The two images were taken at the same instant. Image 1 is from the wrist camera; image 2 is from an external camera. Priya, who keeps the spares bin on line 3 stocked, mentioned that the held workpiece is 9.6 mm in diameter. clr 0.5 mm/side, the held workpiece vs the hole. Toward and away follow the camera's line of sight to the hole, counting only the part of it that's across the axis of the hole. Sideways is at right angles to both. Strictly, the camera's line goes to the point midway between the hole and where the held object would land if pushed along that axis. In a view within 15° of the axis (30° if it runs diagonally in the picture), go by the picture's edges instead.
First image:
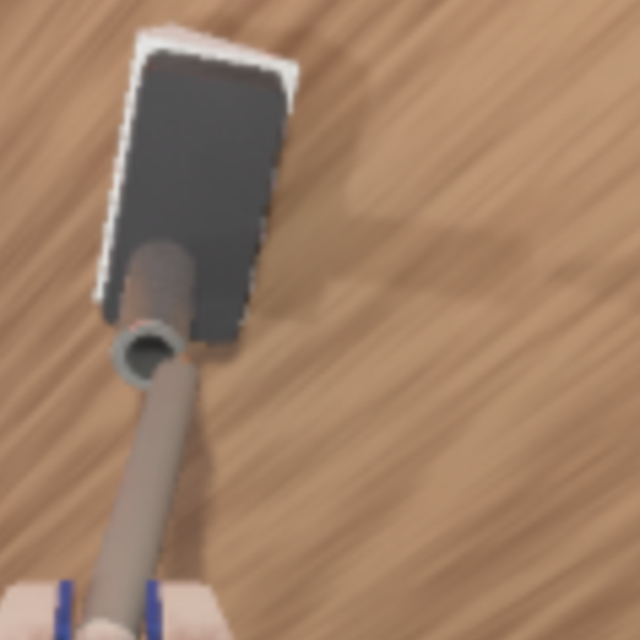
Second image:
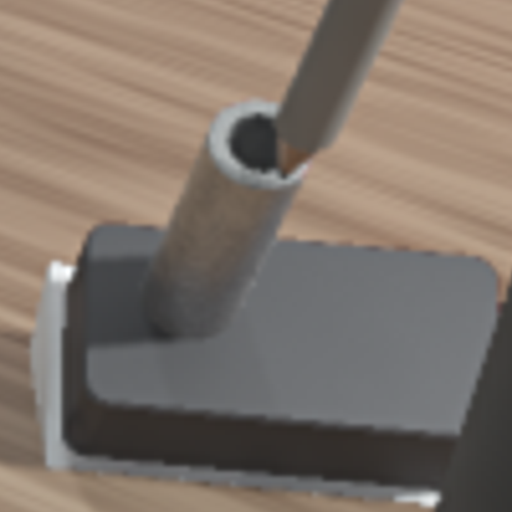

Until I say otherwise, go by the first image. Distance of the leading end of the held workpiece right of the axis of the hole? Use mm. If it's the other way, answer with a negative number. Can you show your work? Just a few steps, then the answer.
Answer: Leading end at (183, 354), hole at (149, 357)
Gap along the axis ≈ 1.3 mm
Pushed straight in, it lands at (184, 351)
Its miss has a component of 33.5 px right
Scale that way ≈ 4.75 px/mm
Offset = 33.5 / 4.75 = 7.1 mm
Answer: 7.1

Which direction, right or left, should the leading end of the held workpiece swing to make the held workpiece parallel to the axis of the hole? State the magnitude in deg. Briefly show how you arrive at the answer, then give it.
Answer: Leading end at (183, 354)
50 mm back along its center line: (153, 466)
If it were straight, that would be at (173, 475)
The difference has a component of 20.4 px left
At about 5.6 px/mm, that's 20.4 / 5.6 = 3.6 mm
Its tail end leans asin(3.6 / 50) = 4° that way, so its leading end points right
Answer: Left, 4°

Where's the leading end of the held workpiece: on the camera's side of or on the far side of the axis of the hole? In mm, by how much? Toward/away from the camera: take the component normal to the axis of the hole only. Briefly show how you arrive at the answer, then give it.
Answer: The first image: leading end at (183, 354), hole at (149, 357)
The second image: leading end at (282, 178), hole at (261, 143)
Let g be the gap along the axis, d the offset away from the first image's camera, and s the offset to the right in the first image
s ≈ 7.1 mm
In the first image it looks -1.6 mm out along the axis: 0.44 g + 0.9 d - 0.02 s = -1.6
In the second image it looks -3.8 mm out along the axis: 0.57 g - 0.34 d - 0.75 s = -3.8
Solving: g = 1.3 mm, d = -2.3 mm
Answer: Camera's side, 2.3 mm

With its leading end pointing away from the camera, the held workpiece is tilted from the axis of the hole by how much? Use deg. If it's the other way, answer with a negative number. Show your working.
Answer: If it were straight, the held workpiece would be seen about 26° from end-on
It's seen about 24° from end-on
Its tail end leans 26 - 24 = 2° towards the camera, so its leading end points away from the camera
Answer: 2
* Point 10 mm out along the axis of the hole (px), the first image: (146, 378)
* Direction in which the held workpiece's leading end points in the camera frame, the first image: [0.13, -0.51, 0.85]
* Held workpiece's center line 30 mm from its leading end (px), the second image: (338, 58)
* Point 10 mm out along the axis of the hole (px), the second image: (278, 108)
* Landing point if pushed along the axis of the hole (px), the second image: (280, 183)

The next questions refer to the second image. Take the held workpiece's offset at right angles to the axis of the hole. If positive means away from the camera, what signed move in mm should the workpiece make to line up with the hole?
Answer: +5.5 mm

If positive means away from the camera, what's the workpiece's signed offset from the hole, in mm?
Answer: -5.5 mm
